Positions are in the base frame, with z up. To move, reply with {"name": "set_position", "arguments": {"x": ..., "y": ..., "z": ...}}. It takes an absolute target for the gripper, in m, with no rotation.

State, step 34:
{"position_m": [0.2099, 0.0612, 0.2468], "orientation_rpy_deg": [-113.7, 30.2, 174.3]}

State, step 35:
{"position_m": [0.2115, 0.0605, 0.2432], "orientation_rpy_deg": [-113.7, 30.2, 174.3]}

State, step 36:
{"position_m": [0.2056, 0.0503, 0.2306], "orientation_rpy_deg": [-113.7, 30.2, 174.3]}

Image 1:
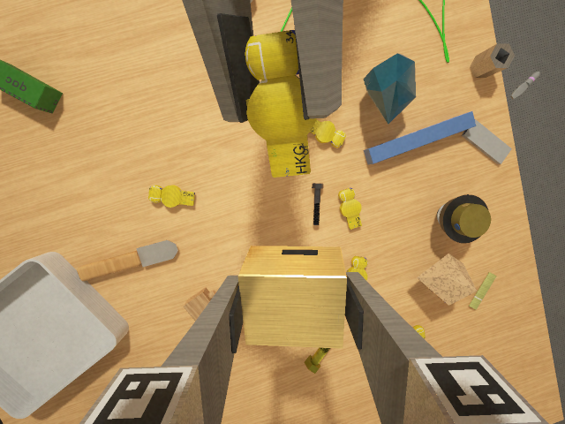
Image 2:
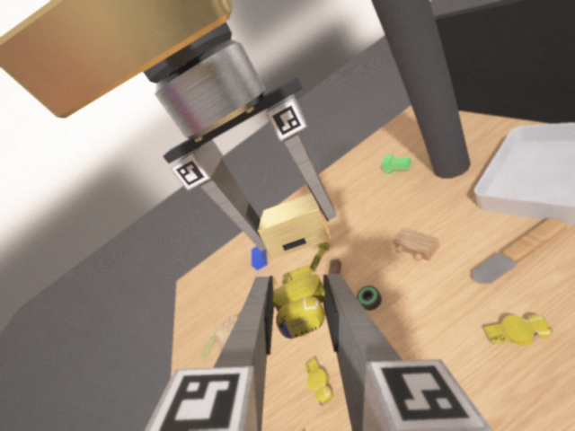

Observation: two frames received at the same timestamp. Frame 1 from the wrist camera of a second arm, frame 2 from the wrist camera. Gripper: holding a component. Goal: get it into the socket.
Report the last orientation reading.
[-113.7, 30.2, 174.3]
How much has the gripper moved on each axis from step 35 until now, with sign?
[-0.0059, -0.0102, -0.0126]
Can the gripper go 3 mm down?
{"name": "set_position", "arguments": {"x": 0.2056, "y": 0.0503, "z": 0.2276}}
